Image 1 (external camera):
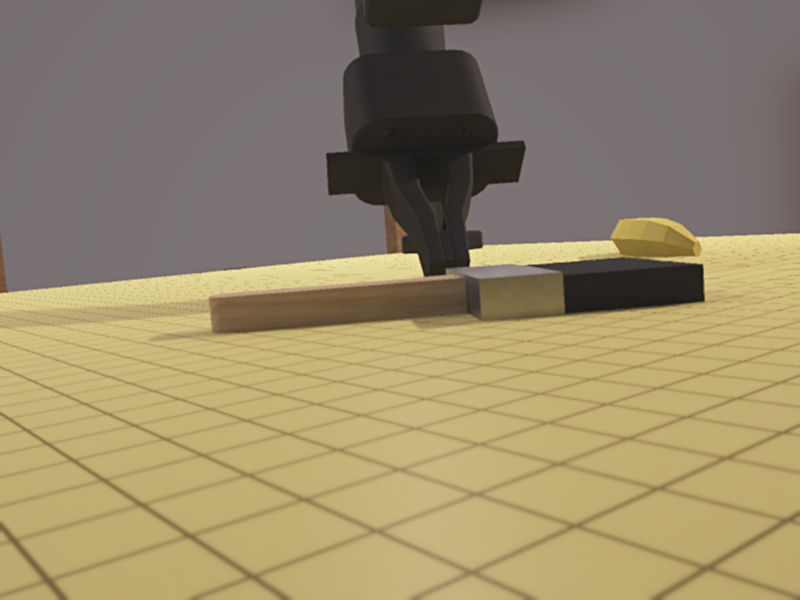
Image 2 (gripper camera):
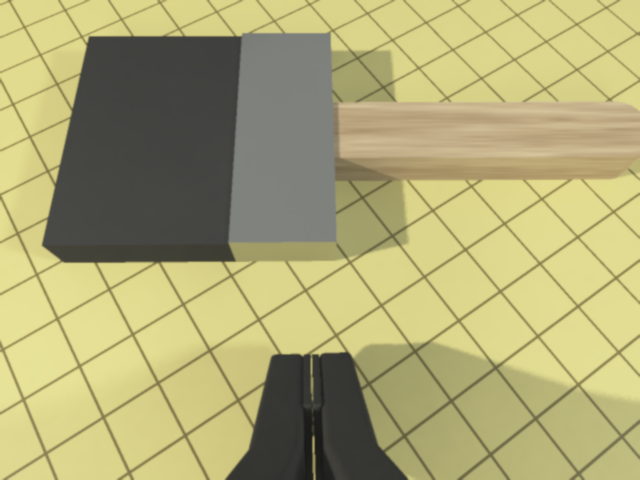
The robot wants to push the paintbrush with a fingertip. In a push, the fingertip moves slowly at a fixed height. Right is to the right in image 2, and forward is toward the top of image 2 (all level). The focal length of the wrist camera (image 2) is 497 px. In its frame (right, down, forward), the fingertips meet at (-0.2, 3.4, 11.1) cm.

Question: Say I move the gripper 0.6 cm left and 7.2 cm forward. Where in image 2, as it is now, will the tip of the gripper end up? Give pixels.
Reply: (291, 123)

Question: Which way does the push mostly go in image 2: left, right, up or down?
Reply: up

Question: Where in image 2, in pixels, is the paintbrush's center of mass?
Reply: (292, 141)

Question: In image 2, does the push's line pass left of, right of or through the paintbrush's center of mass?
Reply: Through it

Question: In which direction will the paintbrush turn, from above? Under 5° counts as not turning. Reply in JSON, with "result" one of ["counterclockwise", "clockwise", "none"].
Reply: {"result": "none"}

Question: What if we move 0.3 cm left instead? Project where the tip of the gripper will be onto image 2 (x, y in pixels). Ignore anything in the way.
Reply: (298, 391)
